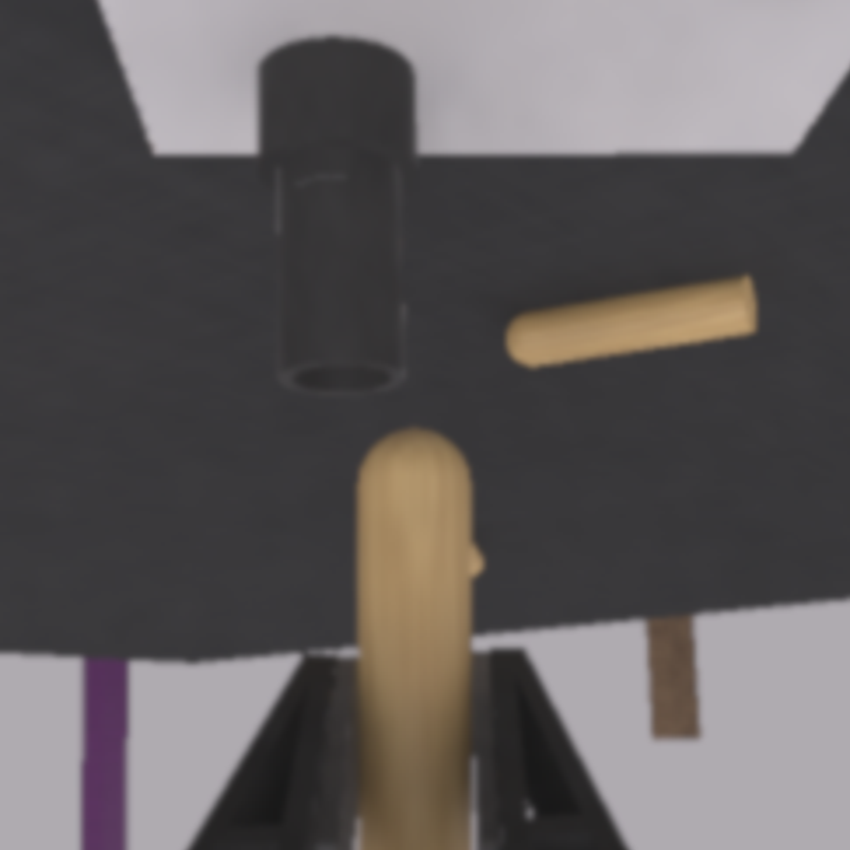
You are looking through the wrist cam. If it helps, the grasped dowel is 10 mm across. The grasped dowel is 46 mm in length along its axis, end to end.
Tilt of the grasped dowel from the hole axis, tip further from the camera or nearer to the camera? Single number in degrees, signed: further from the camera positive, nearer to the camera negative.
-2

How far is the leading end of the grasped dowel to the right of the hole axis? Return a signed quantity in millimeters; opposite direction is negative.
6.8

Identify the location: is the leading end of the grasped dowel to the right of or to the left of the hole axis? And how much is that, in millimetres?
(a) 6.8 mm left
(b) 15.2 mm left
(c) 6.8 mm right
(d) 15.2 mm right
c

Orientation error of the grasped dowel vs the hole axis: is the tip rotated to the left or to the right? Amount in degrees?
1 deg right

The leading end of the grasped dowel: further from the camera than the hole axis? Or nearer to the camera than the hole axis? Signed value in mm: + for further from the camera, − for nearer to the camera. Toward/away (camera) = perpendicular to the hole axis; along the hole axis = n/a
-17.1

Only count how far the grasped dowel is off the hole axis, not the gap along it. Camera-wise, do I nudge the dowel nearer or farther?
farther

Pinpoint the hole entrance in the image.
(342, 379)

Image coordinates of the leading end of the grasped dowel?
(414, 431)

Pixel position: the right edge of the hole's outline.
(392, 378)

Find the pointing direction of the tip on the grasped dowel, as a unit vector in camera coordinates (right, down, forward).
[-0.01, -0.99, 0.13]

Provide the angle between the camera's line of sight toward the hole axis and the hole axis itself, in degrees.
74

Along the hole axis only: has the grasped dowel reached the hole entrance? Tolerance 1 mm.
no

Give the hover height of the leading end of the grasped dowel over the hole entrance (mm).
9.8

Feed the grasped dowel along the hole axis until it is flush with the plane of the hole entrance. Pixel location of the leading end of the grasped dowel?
(411, 326)

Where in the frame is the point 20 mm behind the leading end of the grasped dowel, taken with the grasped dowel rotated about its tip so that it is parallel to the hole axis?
(420, 652)
